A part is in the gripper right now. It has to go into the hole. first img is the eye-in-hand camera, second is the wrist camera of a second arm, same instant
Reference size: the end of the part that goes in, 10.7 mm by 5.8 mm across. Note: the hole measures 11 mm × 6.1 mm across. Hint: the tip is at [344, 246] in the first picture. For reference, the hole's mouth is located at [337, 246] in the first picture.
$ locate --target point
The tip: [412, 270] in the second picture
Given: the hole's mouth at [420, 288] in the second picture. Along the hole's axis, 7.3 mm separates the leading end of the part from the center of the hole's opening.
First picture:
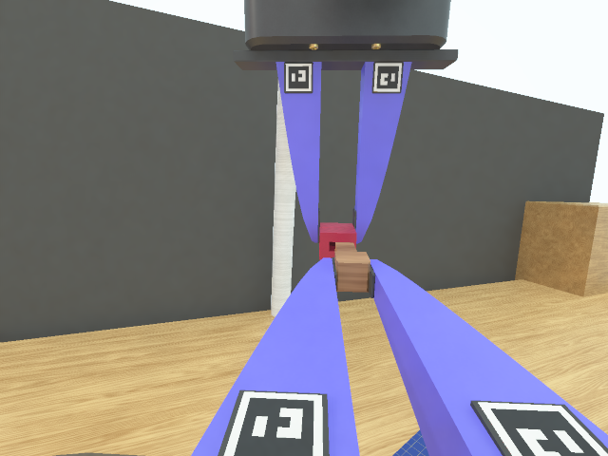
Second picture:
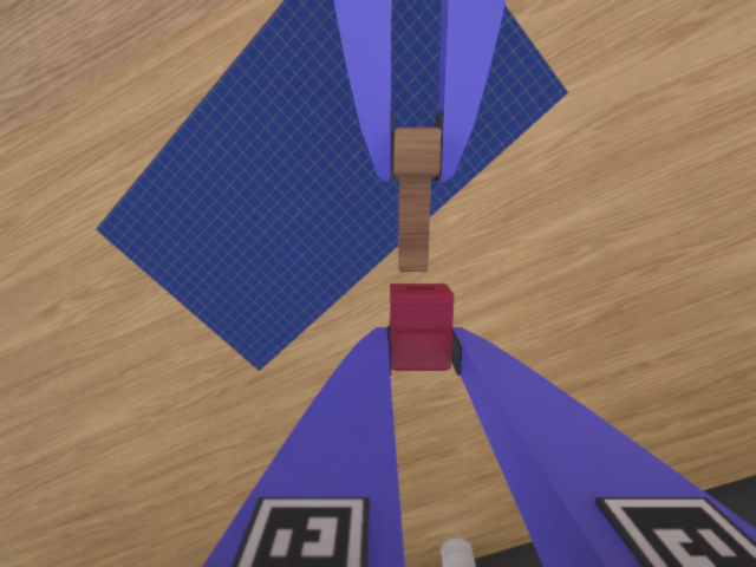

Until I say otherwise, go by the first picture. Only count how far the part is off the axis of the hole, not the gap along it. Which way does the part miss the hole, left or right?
right
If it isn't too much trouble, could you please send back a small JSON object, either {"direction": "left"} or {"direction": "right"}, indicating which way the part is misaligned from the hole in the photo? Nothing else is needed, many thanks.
{"direction": "right"}
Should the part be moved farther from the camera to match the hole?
Yes
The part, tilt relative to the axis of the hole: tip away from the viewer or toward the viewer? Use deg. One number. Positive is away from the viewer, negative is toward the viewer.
1
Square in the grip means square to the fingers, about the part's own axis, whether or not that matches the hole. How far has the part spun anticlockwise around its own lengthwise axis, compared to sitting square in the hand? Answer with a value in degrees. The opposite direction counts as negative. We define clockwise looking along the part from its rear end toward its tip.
0
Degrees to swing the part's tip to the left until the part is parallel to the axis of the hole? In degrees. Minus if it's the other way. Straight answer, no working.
0
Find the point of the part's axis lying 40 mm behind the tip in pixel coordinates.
[350, 270]
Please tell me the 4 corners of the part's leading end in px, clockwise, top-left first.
[336, 242], [352, 243], [351, 250], [336, 250]
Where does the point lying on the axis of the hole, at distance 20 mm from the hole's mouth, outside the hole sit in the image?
[340, 257]
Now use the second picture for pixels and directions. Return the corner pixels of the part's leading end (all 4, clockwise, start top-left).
[399, 269], [424, 269], [426, 271], [400, 271]
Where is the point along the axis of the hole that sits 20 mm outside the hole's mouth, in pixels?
[421, 235]
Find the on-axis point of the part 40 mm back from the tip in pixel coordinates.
[415, 157]
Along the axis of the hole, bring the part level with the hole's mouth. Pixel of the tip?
[412, 289]
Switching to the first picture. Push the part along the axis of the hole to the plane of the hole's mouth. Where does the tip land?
[343, 243]
